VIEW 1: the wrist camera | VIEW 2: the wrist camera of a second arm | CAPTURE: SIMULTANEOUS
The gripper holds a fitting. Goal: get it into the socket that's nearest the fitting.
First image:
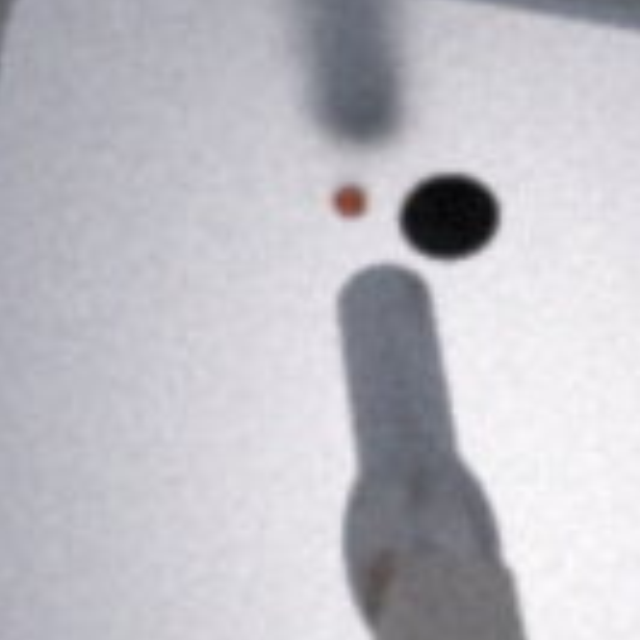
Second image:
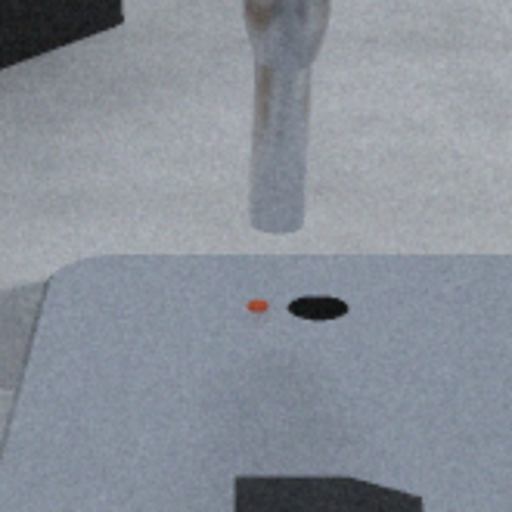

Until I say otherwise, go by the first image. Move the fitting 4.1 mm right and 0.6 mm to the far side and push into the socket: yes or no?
No. Swing the fitting's tail end 2 deg left, pivoting on its leading end. Then make that move, and push it straight in.
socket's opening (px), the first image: (449, 217)
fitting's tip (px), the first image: (384, 302)
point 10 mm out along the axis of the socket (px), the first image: (460, 315)
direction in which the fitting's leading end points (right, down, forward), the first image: [-0.11, -0.66, 0.74]
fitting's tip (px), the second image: (275, 223)
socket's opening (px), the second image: (318, 307)
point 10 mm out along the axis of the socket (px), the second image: (319, 209)
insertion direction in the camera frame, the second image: [0.00, 0.92, 0.39]
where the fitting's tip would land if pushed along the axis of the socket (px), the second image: (275, 310)
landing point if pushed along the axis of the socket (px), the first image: (377, 215)
